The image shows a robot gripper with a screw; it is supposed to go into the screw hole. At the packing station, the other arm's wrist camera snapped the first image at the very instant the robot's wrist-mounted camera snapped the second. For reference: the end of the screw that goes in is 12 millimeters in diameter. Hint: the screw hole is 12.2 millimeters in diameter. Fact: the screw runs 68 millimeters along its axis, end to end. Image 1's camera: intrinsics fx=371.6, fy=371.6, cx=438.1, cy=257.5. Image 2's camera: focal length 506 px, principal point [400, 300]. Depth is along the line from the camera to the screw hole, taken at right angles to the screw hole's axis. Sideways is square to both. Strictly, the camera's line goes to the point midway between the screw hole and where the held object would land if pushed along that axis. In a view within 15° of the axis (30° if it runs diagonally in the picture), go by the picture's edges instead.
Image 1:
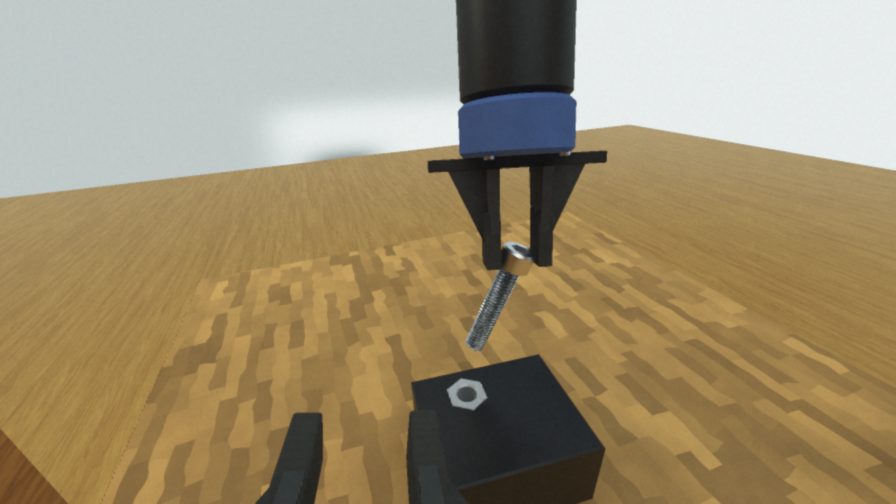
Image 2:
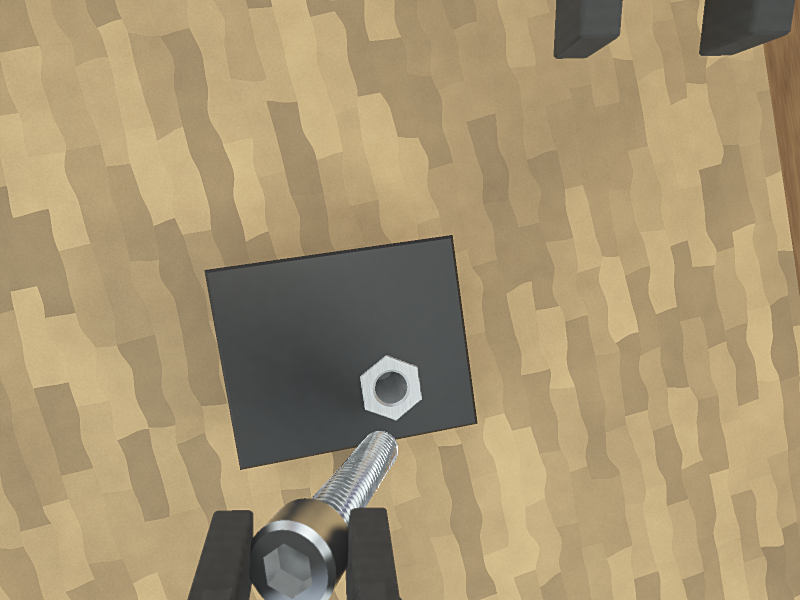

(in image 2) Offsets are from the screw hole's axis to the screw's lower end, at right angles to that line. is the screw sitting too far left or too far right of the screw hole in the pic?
too far left

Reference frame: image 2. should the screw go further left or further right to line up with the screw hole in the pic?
further right

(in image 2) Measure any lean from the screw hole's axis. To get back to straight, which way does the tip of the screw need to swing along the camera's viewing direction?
Toward the camera

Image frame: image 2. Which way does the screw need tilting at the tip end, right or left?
Left

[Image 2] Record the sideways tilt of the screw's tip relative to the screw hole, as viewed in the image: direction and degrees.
Right, 20°

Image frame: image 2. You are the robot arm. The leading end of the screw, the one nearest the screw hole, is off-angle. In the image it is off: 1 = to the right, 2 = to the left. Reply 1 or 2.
1

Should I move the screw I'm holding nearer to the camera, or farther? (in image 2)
I should move it nearer.

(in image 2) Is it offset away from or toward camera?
Away
